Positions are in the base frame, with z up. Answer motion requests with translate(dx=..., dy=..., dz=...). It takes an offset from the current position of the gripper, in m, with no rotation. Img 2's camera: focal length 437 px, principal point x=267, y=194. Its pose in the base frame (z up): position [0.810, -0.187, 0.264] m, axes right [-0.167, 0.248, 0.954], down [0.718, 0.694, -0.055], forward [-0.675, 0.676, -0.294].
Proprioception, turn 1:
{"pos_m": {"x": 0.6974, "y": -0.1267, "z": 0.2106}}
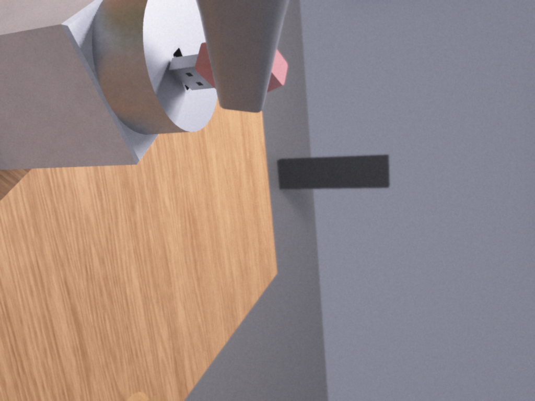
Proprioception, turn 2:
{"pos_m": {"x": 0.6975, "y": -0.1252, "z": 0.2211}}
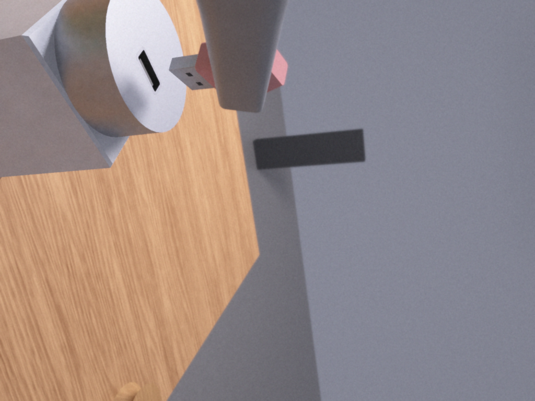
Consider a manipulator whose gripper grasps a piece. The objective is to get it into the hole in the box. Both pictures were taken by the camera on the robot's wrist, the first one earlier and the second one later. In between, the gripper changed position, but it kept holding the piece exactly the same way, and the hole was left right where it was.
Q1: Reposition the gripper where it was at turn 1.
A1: translate(dx=-0.0001, dy=-0.0015, dz=-0.0105)
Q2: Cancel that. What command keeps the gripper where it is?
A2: translate(dx=0.0000, dy=0.0000, dz=0.0000)
